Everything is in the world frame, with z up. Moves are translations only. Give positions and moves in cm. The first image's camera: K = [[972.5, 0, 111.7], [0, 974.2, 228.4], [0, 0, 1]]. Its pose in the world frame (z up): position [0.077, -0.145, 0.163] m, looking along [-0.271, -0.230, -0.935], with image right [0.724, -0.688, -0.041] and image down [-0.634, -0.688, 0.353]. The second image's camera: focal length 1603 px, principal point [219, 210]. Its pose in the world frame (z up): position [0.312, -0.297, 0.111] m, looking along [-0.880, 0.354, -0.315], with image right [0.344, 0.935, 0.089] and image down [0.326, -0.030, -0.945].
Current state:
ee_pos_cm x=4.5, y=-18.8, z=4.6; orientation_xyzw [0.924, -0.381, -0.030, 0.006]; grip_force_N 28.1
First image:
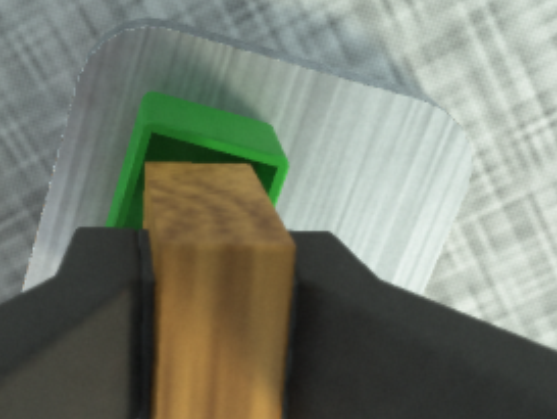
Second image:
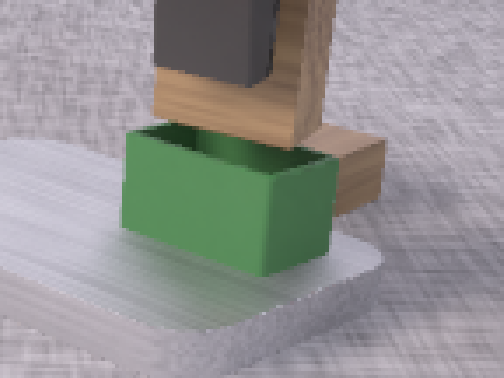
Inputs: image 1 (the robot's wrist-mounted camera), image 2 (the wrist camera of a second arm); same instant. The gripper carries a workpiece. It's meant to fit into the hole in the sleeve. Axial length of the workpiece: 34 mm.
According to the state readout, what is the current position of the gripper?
x=4.5, y=-18.8, z=4.6
